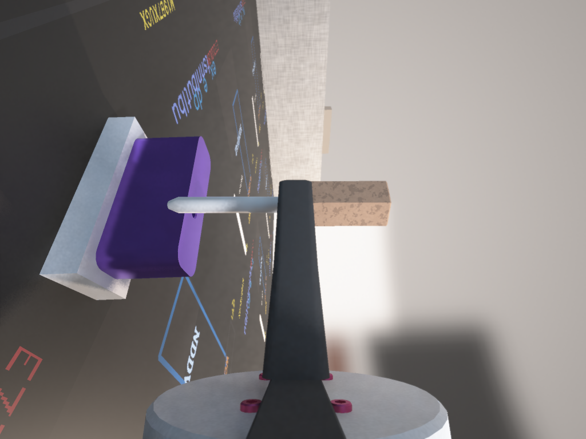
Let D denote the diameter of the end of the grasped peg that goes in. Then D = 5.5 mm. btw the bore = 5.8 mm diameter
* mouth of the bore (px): [194, 211]
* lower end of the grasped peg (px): [169, 205]
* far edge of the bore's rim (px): [196, 210]
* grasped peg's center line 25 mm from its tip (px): [242, 204]
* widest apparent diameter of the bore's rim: 13 px
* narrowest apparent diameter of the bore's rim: 4 px
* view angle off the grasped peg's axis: 66°
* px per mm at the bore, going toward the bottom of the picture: 2.3
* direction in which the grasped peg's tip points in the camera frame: [-1.00, 0.00, 0.01]
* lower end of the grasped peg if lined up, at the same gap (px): [196, 210]
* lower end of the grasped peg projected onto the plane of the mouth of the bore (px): [166, 205]
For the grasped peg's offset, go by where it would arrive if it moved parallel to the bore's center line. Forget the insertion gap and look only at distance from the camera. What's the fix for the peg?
Move it away from the camera.
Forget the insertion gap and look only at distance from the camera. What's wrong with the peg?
Too close to the camera.
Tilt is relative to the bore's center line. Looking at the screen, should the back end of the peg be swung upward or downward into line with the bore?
upward
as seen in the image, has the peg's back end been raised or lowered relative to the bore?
it's been lowered.
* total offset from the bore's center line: 28.3 mm
